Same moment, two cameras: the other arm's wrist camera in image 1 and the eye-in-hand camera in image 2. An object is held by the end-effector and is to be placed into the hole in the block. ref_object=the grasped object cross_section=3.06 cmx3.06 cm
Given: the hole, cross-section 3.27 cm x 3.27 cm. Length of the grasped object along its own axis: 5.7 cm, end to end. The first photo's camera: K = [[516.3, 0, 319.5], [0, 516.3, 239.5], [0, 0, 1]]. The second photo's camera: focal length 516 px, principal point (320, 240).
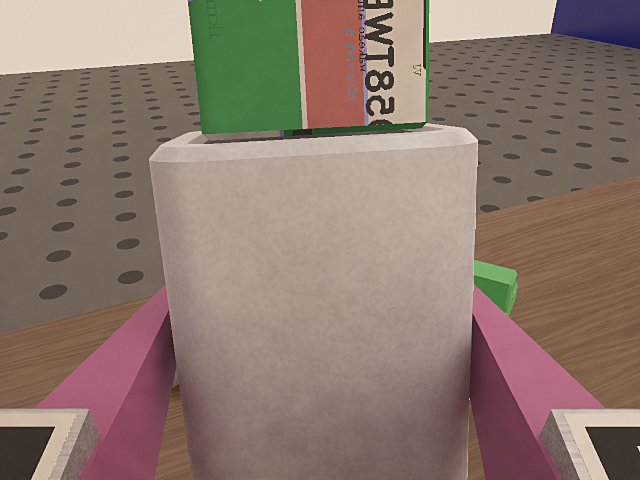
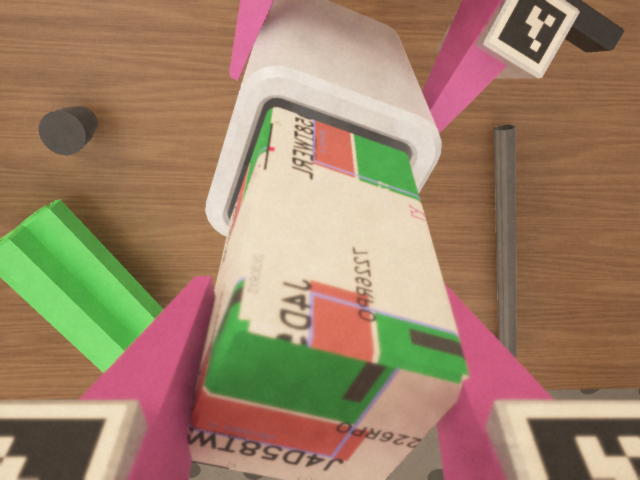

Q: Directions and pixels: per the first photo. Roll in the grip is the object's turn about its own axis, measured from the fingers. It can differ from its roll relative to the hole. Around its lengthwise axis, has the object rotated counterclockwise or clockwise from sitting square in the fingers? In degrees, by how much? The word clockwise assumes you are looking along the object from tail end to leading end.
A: 21° clockwise

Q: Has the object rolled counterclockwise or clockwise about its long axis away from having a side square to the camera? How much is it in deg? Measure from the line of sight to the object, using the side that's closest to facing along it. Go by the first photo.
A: 5° counterclockwise
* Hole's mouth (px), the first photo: (308, 130)
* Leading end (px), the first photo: (308, 129)
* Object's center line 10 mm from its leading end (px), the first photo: (304, 63)
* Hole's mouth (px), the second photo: (316, 188)
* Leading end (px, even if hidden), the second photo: (316, 189)
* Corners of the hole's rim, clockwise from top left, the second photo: (266, 95), (418, 149), (355, 262), (223, 223)
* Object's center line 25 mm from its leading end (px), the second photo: (315, 264)
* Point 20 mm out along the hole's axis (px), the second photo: (315, 245)
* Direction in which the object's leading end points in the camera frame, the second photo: [0.00, -0.62, 0.79]
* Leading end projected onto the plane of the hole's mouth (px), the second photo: (316, 188)
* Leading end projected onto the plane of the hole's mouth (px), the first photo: (308, 130)
